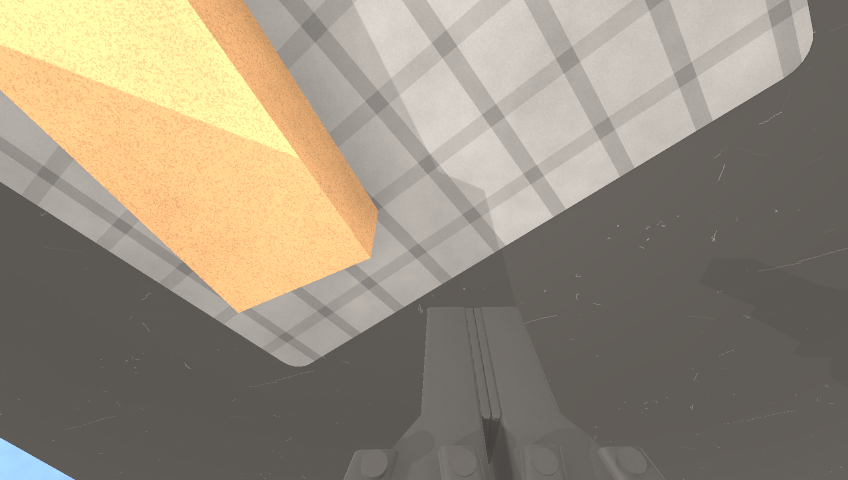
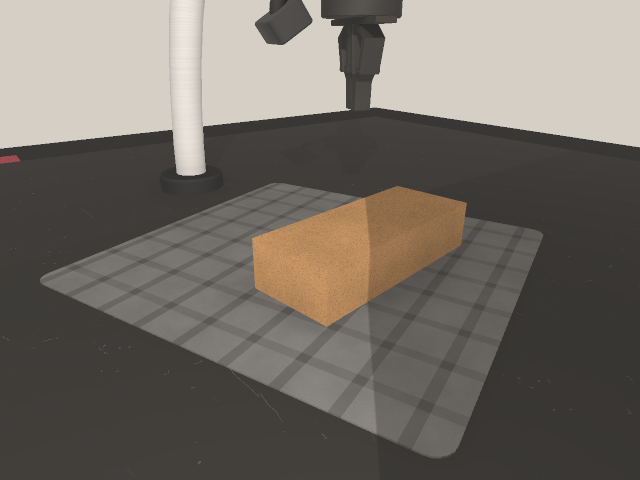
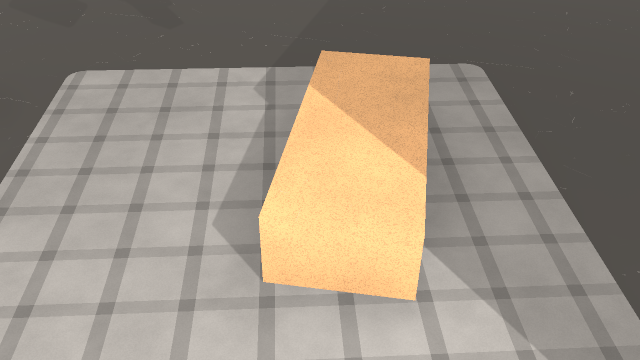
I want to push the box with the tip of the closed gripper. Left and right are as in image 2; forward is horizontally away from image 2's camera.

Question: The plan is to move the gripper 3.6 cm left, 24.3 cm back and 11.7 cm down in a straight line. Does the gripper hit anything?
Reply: Yes
